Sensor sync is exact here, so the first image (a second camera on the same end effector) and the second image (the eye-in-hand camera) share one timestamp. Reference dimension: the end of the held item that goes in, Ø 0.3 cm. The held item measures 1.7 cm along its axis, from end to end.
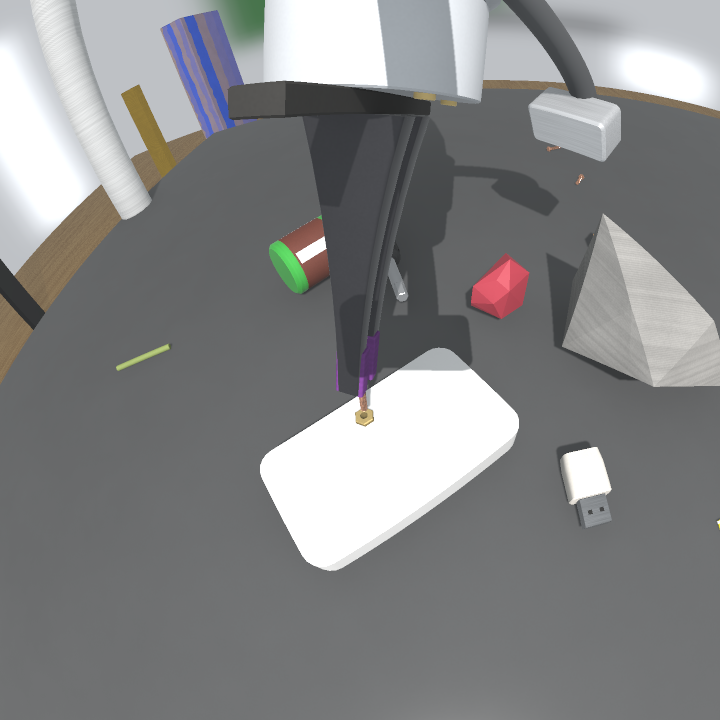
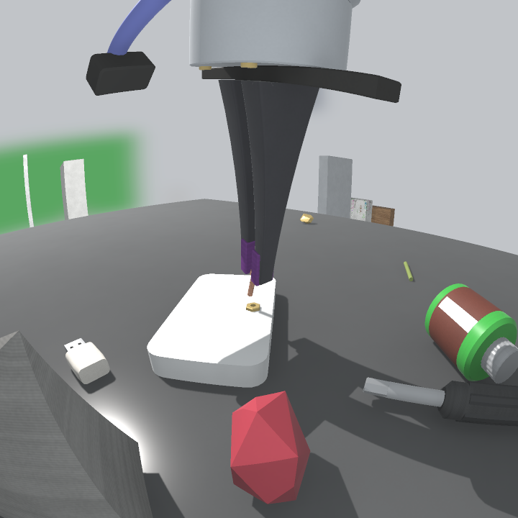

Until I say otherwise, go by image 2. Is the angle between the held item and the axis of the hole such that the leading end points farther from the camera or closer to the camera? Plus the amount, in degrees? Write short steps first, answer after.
Leading end at (249, 294)
10 mm back along its center line: (252, 281)
If it were straight, that would be at (249, 278)
The difference has a component of 1.8 px closer to the camera
At about 0.7 px/mm, that's 1.8 / 0.7 = 2.6 mm
Its rear end leans asin(2.6 / 10) = 15° that way, so its leading end points farther from the camera
Answer: Farther, 15°
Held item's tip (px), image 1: (364, 409)
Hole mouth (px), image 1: (363, 415)
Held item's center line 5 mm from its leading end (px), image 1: (363, 400)
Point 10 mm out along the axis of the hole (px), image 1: (359, 403)
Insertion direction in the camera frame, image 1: [0.20, 0.60, 0.77]
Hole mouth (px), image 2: (253, 305)
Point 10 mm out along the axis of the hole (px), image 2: (252, 289)
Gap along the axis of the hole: 7.0 mm
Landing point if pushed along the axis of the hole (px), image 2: (250, 305)
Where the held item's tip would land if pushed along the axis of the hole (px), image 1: (367, 417)
